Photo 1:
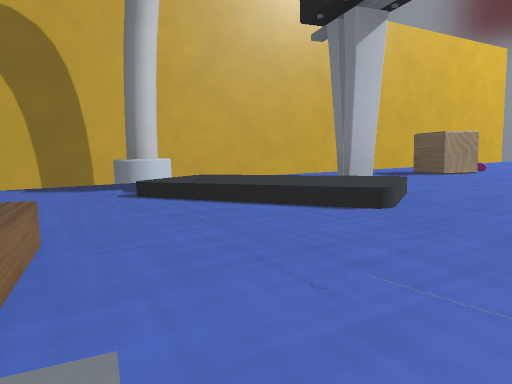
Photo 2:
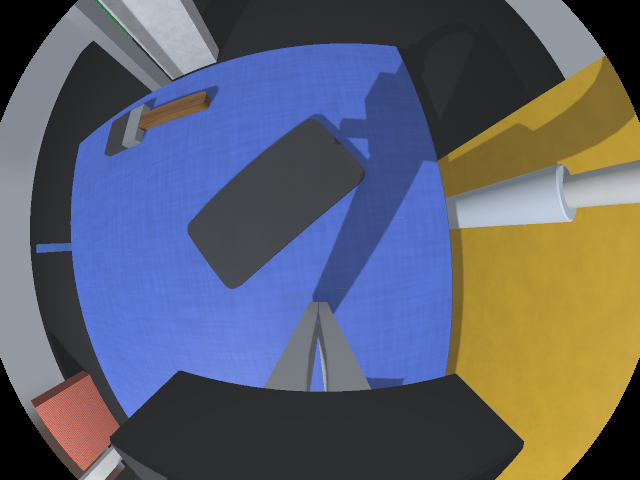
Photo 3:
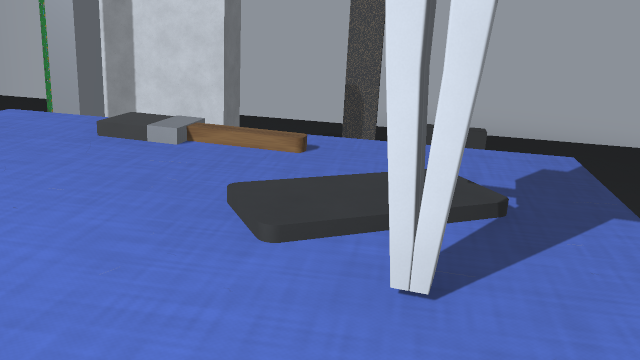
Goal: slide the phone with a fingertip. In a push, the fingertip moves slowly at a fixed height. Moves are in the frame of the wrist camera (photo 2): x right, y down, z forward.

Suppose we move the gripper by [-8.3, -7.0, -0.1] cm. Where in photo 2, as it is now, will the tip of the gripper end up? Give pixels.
[220, 229]

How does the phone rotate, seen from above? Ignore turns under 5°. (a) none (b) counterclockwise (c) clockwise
c
